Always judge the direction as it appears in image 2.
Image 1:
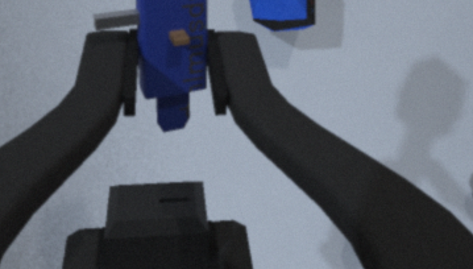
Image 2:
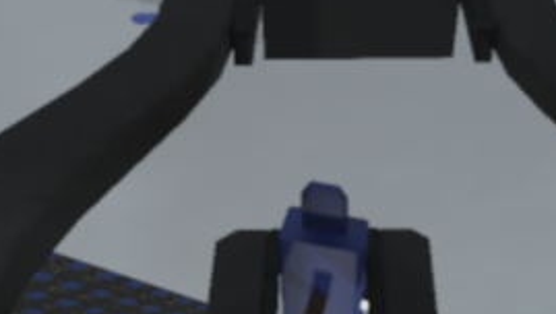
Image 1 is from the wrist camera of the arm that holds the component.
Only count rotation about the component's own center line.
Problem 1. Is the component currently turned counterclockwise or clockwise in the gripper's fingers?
Clockwise
